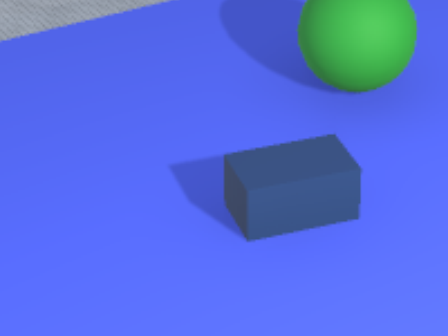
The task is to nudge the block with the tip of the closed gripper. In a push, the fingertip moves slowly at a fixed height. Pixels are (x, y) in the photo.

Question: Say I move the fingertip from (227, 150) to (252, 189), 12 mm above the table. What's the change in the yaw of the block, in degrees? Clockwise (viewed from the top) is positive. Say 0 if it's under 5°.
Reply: -28
